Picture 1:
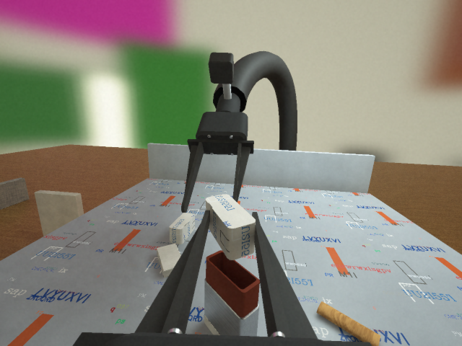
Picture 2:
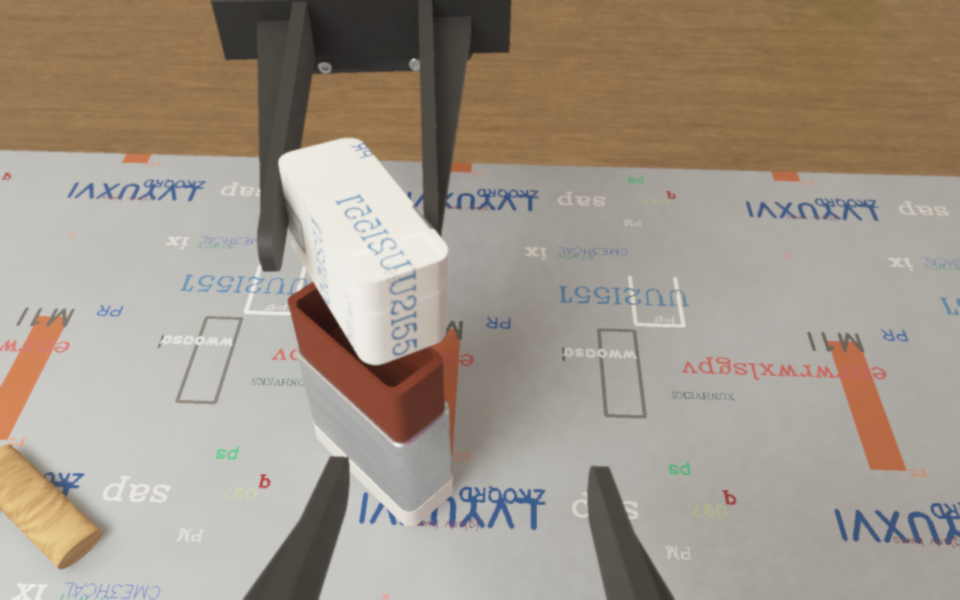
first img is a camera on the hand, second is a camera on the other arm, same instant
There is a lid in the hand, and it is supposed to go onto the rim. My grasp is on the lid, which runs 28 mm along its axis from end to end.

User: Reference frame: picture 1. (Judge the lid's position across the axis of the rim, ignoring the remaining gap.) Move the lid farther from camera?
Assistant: No
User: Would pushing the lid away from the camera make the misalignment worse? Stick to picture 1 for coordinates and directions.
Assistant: Yes
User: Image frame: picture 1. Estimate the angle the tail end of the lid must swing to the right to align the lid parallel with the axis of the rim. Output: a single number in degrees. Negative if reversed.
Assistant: 2
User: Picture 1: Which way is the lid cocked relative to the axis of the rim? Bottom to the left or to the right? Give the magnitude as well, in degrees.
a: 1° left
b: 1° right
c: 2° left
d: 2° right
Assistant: d
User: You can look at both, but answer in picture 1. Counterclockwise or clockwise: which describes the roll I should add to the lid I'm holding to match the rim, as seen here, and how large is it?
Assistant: Counterclockwise, 16°.
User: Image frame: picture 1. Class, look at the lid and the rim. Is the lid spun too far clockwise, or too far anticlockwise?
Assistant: clockwise
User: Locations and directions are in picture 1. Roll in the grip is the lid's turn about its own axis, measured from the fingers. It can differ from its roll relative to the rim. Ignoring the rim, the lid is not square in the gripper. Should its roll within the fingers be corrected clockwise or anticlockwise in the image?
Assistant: Clockwise
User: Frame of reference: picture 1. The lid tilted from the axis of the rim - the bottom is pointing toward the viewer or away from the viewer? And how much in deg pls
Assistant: 4° away
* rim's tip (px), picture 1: (231,268)
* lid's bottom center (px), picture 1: (228,236)
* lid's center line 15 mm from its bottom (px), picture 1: (228,222)
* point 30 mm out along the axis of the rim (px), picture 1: (232,239)
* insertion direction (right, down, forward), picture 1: [-0.04, 0.97, 0.25]
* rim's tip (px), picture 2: (362,328)
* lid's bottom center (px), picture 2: (364,284)
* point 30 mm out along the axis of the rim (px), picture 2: (352,259)
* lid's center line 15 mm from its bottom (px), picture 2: (361,243)
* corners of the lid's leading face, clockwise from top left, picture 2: (286,237), (362,215), (452,338), (367,370)
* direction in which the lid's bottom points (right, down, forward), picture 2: [-0.04, 0.72, 0.69]
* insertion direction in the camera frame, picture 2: [-0.01, 0.68, 0.74]
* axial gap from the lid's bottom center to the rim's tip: 27.6 mm
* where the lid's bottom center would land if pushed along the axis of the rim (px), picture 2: (373,347)
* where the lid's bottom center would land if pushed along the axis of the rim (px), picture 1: (227,262)
